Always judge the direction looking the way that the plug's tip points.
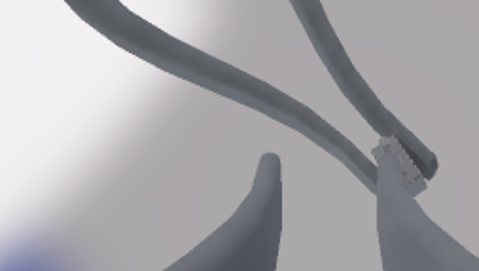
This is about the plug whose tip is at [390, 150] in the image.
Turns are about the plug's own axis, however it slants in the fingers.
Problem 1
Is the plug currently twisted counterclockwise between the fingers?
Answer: Yes
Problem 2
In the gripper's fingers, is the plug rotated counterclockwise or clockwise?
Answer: Counterclockwise
